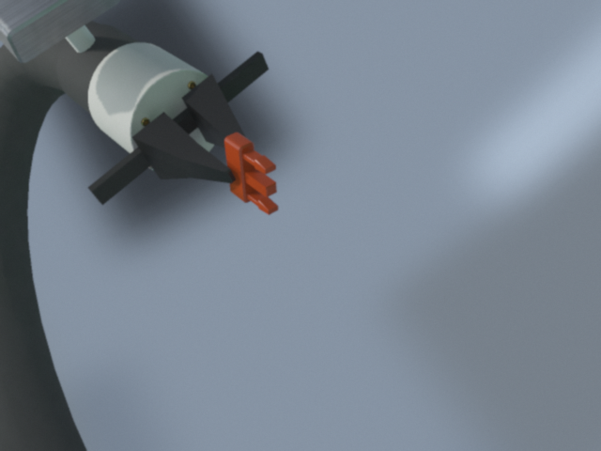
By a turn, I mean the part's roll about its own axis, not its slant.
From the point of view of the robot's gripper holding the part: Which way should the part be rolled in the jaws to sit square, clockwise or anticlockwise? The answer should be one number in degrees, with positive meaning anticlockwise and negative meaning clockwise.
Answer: -19
